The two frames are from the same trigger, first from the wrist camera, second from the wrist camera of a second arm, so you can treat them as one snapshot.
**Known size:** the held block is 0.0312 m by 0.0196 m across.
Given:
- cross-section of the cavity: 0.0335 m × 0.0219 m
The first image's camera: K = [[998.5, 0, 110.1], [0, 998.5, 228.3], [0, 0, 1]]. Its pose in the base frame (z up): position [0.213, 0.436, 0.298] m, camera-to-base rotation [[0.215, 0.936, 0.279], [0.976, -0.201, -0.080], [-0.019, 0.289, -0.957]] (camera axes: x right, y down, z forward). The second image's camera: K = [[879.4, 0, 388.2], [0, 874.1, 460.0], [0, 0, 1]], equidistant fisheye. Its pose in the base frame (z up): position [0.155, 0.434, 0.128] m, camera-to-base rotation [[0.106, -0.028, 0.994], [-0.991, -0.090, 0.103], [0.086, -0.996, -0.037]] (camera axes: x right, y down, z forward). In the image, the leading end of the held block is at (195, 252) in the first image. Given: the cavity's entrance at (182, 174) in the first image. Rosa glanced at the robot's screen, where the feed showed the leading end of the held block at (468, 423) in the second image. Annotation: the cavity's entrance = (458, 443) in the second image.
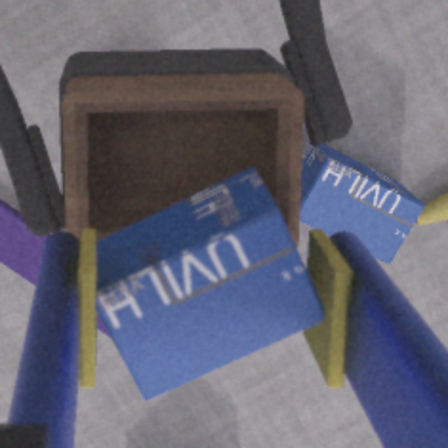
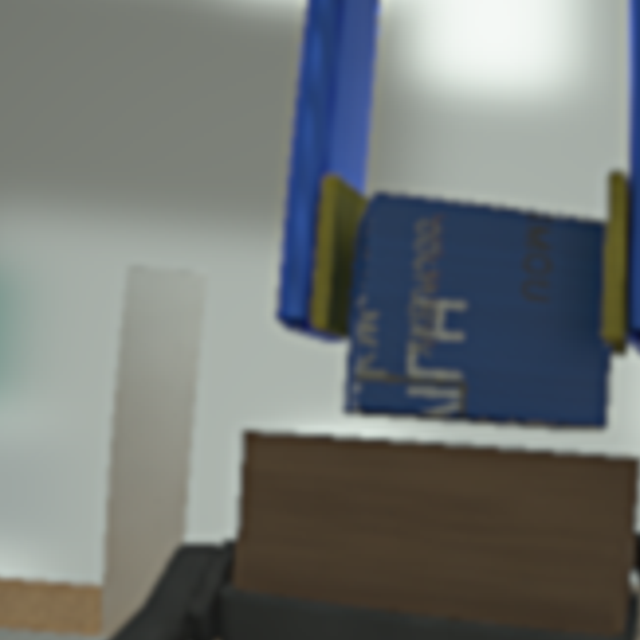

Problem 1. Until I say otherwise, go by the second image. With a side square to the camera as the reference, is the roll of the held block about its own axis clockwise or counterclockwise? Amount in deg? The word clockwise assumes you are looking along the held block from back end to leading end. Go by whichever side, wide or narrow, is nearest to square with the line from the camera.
Counterclockwise, 13 deg
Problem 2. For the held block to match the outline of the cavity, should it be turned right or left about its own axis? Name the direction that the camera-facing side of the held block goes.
Left
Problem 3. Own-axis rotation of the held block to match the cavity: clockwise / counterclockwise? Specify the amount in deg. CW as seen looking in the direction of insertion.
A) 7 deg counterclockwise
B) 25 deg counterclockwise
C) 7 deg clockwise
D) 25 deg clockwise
D
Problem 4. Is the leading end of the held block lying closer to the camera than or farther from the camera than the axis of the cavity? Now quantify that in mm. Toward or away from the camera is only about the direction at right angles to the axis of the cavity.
Farther, 14 mm
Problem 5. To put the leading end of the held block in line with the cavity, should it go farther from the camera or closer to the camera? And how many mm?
Closer, 14 mm
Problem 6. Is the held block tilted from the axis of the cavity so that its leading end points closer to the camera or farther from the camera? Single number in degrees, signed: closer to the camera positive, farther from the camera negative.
0
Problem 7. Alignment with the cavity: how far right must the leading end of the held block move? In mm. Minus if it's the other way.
-1
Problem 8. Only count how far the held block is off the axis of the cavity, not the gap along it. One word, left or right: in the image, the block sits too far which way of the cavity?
right
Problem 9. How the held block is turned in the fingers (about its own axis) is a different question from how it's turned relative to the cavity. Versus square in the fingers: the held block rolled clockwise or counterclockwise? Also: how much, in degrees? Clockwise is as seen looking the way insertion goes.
Counterclockwise, 27 deg
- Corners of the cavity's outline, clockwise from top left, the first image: (85, 114), (280, 110), (276, 232), (89, 235)
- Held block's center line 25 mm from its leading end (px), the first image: (208, 303)
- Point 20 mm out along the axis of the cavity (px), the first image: (191, 204)
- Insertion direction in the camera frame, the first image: [0.00, -0.29, 0.96]
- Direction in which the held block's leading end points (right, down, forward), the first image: [0.00, -0.29, 0.96]
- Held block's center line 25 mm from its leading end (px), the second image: (479, 236)
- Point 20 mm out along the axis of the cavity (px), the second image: (469, 272)
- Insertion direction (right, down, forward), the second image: [-0.07, 1.00, 0.03]
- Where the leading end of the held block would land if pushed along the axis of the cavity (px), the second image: (466, 443)
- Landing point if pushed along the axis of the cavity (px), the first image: (194, 247)
